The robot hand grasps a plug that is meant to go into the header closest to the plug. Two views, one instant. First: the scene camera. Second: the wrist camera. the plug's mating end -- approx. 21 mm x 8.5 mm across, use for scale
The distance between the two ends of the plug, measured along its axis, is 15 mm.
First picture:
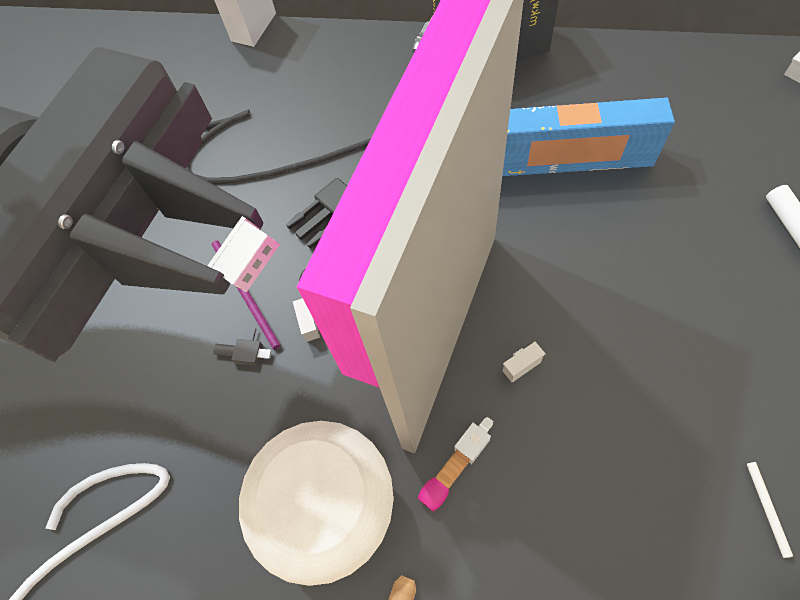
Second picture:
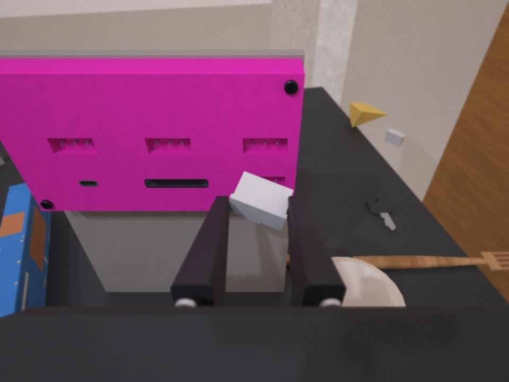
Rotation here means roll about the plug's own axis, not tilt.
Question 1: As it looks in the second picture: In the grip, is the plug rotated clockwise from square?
yes
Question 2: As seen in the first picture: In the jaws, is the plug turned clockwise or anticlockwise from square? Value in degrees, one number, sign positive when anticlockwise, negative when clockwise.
12
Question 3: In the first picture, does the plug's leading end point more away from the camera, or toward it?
toward
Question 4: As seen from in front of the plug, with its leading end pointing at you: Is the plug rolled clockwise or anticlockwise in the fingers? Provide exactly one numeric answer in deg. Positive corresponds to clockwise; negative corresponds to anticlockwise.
-12
